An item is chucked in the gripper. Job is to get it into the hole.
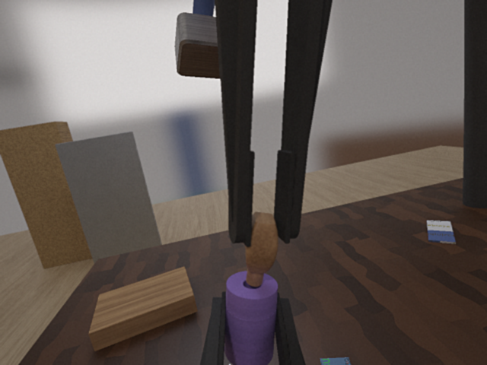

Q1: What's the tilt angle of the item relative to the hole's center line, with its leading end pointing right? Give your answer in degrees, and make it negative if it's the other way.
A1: -6

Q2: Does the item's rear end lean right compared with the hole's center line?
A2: Yes

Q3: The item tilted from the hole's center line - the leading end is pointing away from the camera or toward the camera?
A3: Away

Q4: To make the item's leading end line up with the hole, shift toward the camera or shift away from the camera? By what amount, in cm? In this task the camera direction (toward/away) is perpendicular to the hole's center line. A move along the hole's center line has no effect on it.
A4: Toward, 0.09 cm
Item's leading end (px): [254, 281]
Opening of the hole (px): [252, 283]
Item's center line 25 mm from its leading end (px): [263, 225]
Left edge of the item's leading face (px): [245, 279]
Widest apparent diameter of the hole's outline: 18 px
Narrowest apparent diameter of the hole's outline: 10 px
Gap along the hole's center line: 0.06 cm
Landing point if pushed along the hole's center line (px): [254, 282]
